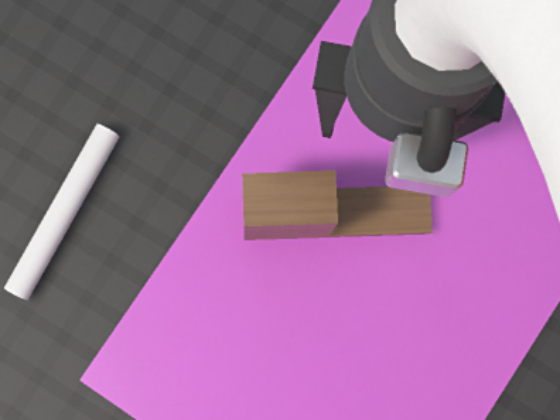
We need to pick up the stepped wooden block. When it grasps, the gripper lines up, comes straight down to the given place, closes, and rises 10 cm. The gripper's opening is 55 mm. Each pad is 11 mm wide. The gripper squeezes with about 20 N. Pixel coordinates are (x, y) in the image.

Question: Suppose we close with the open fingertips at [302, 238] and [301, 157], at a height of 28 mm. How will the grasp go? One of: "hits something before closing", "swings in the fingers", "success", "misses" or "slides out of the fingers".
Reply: success
